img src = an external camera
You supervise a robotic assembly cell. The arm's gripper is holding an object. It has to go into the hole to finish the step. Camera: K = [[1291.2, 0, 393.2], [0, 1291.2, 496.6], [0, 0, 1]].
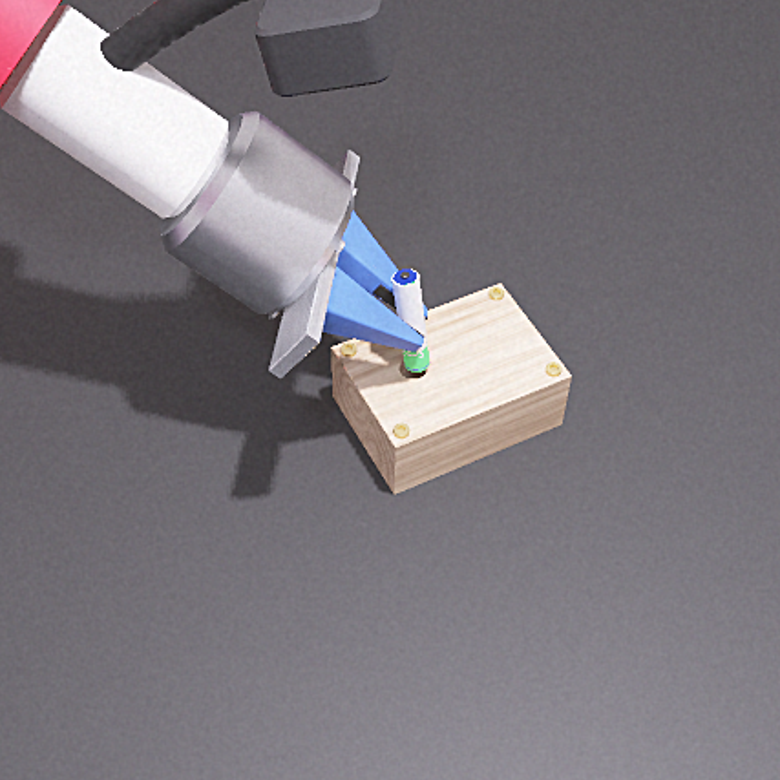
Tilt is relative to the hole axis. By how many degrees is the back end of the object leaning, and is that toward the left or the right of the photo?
8°, toward the left.
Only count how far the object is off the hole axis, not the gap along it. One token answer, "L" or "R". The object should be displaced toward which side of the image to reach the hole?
L
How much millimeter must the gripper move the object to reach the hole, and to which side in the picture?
1.8 mm to the left
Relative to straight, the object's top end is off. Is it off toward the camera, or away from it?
away
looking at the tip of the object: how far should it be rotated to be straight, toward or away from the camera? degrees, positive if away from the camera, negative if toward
+9°
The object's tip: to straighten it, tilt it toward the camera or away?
Away, by 9°.
